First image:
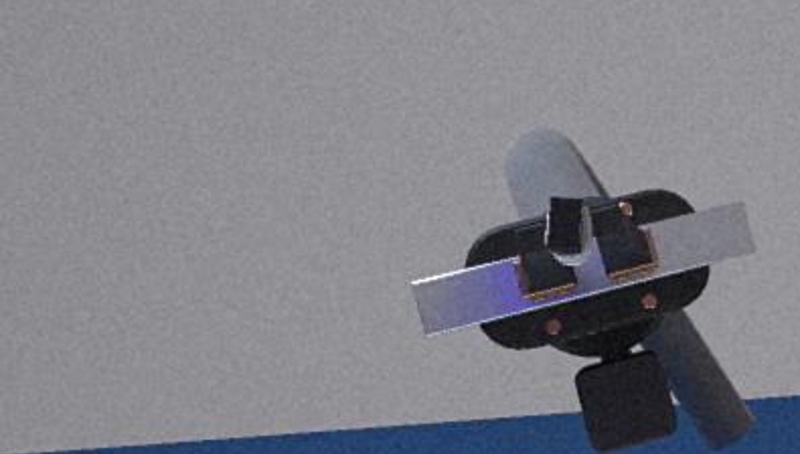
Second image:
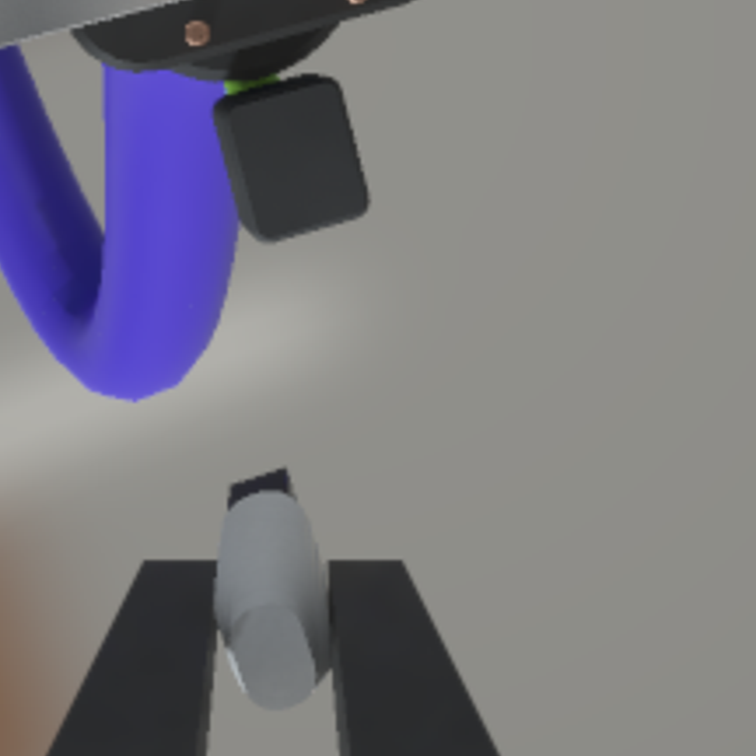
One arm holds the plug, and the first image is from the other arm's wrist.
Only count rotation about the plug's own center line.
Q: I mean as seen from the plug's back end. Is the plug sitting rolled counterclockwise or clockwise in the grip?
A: Counterclockwise
